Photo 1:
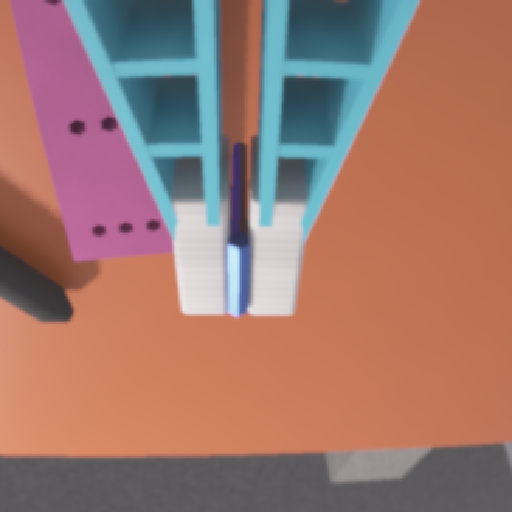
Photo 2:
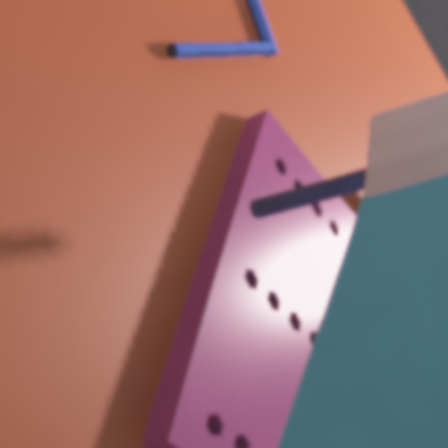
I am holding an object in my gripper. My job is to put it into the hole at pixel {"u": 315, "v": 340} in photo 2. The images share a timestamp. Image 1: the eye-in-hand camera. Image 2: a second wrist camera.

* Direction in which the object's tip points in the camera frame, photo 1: [0.02, -0.86, 0.50]
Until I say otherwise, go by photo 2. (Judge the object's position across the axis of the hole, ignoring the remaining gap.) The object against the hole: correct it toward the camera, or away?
away
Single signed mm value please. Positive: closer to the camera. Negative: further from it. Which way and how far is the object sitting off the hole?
27.4
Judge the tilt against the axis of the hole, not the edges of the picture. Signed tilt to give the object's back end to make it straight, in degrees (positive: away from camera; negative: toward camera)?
-7°
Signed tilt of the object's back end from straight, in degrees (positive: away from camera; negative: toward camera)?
+7°
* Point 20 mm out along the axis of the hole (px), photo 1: (70, 170)
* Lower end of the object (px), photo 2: (253, 209)
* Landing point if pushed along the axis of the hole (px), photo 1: (234, 122)
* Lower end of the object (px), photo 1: (239, 147)
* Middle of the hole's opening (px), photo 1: (77, 127)
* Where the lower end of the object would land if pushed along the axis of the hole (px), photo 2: (210, 225)
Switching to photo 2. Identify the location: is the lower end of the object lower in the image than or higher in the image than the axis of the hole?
Higher
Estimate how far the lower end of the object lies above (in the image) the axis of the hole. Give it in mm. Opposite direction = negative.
33.1
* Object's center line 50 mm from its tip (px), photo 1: (238, 298)
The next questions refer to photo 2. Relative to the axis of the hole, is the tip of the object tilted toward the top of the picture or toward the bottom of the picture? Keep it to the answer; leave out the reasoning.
Up
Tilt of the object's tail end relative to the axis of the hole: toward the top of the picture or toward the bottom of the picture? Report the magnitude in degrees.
Down, 3 deg
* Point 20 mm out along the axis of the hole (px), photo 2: (385, 322)
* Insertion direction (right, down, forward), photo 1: [-0.10, -0.84, 0.54]
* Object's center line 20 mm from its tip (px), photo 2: (337, 186)
